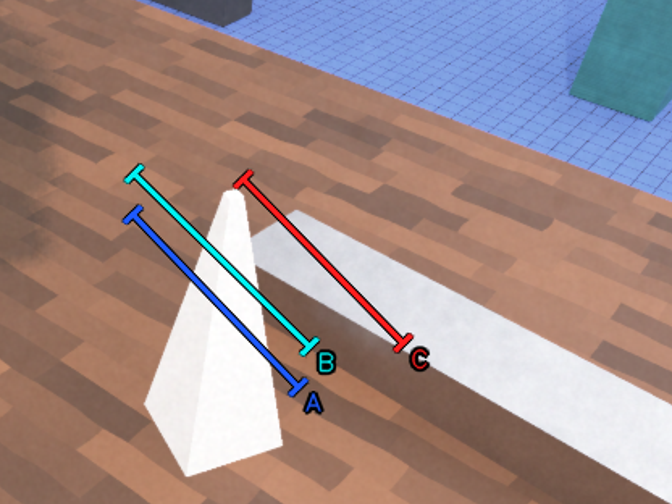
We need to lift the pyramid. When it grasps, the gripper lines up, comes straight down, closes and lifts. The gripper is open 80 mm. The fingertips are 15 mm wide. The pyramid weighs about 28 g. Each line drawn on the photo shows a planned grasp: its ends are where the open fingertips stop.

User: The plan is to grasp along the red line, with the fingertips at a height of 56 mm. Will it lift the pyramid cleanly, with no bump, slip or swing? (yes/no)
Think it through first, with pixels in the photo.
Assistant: Open fingertips: (243, 179) and (403, 343)
Way in: clear.
Between the pads: nothing. They close 13 mm to the side of it.
Answer: no
